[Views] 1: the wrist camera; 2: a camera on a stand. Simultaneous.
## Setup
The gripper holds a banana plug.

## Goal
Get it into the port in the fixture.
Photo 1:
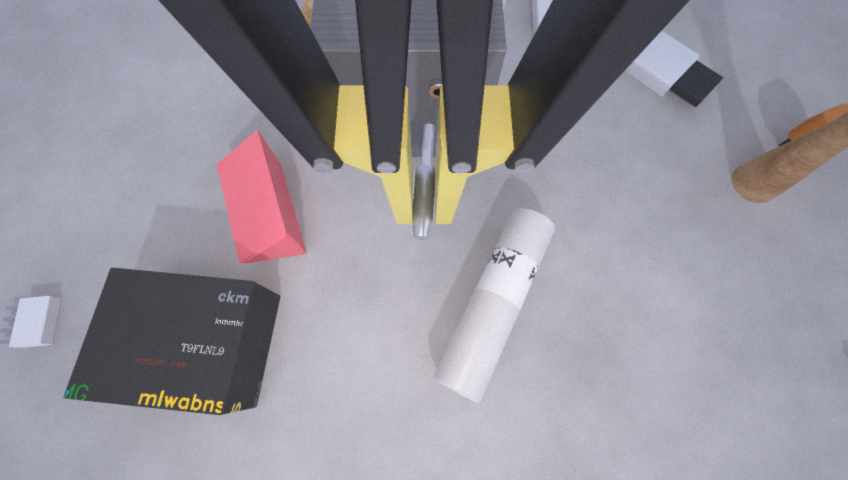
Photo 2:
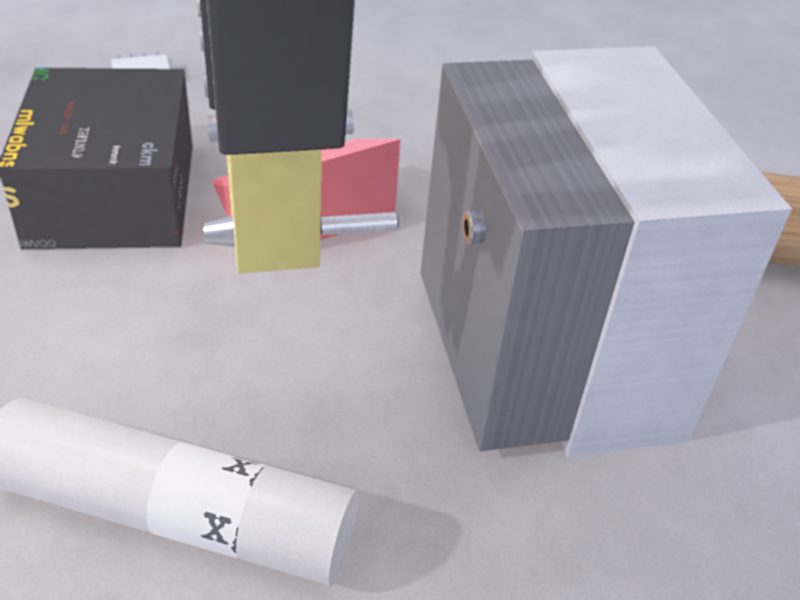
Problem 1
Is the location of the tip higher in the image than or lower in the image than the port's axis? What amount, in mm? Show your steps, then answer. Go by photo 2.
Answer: Tip at (398, 221), port at (466, 227)
Gap along the axis ≈ 15.2 mm
Pushed straight in, it lands at (462, 216)
Its miss has a component of 11.6 px up in the image
Scale that way ≈ 4.36 px/mm
Offset = 11.6 / 4.36 = 2.7 mm
Answer: 2.7 mm higher
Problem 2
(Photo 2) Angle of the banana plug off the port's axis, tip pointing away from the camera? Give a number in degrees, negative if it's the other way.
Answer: -5
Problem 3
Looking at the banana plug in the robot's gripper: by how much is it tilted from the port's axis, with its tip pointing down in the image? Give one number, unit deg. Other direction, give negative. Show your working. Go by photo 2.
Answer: Tip at (398, 221)
30 mm back along its center line: (266, 229)
If it were straight, that would be at (266, 230)
The difference has a component of 1.0 px up in the image
At about 4.49 px/mm, that's 1.0 / 4.49 = 0.2 mm
Its rear end leans asin(0.2 / 30) = 0° that way
Answer: 0
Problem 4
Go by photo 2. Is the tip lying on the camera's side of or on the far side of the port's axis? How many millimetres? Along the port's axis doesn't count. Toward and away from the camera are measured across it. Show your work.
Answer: Photo 2: tip at (398, 221), port at (466, 227)
Photo 1: tip at (429, 125), port at (438, 92)
Let g be the gap along the axis, d the offset away from photo 2's camera, and s the offset downward in photo 2
s ≈ -2.7 mm
In photo 2 it looks 15.4 mm out along the axis: 0.96 g + 0.27 d = 15.4
In photo 1 it looks -3.7 mm across the axis (right is positive): -0.81 d + 0.59 s = -3.7
Solving: g = 15.3 mm, d = 2.6 mm
Answer: 2.6 mm to the far side
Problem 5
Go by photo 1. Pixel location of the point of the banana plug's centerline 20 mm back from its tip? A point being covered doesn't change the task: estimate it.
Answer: (425, 174)
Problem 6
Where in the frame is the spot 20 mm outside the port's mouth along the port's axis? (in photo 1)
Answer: (439, 137)
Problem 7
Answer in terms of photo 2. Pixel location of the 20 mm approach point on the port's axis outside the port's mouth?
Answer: (380, 234)
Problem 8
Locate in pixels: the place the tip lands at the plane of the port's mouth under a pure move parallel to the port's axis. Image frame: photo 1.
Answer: (429, 91)
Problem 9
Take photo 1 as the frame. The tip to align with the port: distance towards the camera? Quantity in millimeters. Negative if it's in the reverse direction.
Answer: -0.6
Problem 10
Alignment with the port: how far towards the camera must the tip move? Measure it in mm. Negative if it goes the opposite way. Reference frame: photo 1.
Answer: -0.6
